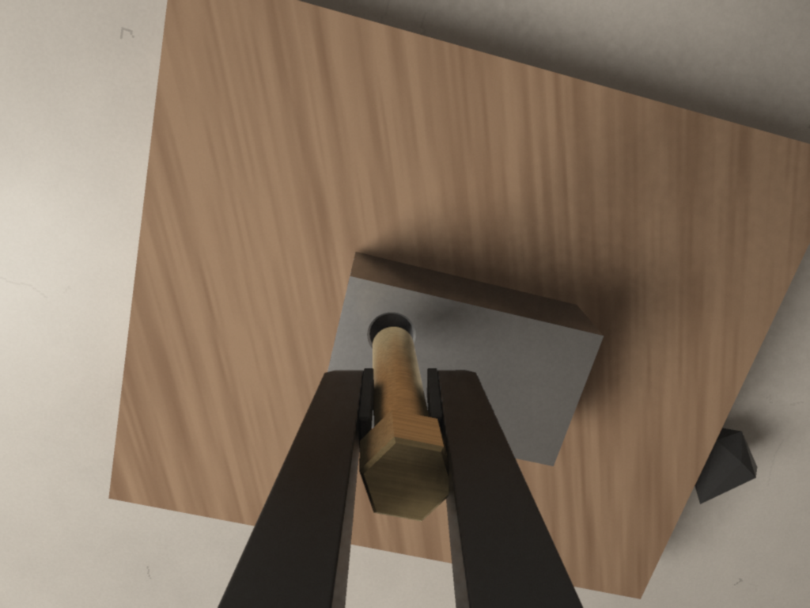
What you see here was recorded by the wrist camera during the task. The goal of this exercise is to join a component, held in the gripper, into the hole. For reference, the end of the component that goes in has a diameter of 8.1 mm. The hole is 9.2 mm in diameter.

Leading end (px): (393, 346)
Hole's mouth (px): (391, 335)
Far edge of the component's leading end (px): (393, 366)
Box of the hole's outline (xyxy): [369, 314, 413, 355]
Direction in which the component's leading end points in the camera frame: [-0.06, -0.27, 0.96]
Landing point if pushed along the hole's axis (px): (393, 330)
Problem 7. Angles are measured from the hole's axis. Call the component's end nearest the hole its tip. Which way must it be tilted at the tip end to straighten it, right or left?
right
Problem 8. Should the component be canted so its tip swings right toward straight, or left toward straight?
Right
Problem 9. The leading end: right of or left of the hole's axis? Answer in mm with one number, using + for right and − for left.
+0.3
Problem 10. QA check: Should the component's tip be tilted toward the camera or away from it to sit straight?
The tip should be tilted 3° toward the camera.
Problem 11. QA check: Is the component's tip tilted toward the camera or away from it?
The tip is tilted 3° away from the camera.
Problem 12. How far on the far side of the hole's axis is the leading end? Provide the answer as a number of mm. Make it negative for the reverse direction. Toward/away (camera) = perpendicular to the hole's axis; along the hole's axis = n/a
-1.1
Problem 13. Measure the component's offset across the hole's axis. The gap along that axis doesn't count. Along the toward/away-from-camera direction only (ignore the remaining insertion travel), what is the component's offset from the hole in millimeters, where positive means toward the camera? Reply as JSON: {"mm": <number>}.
{"mm": 1.1}
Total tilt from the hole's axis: 4°
